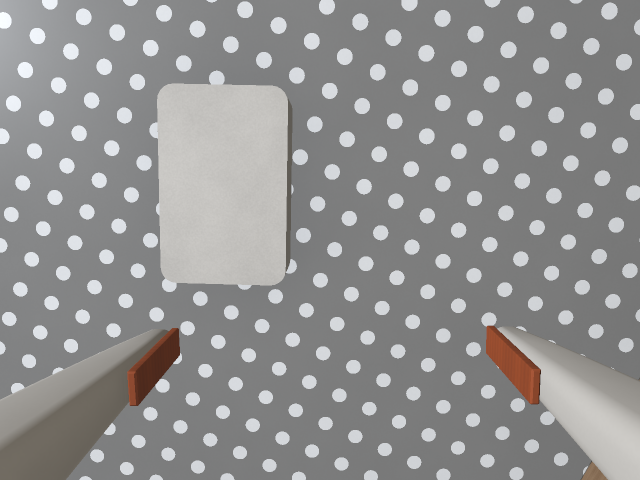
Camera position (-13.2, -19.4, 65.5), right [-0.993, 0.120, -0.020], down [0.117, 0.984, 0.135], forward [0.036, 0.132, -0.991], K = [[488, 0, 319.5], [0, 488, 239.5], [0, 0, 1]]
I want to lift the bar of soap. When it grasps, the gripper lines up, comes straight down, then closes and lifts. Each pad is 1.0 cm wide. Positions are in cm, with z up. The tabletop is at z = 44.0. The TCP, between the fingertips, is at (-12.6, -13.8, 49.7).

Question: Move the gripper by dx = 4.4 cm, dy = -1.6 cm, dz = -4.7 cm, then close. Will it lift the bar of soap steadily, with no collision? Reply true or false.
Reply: false
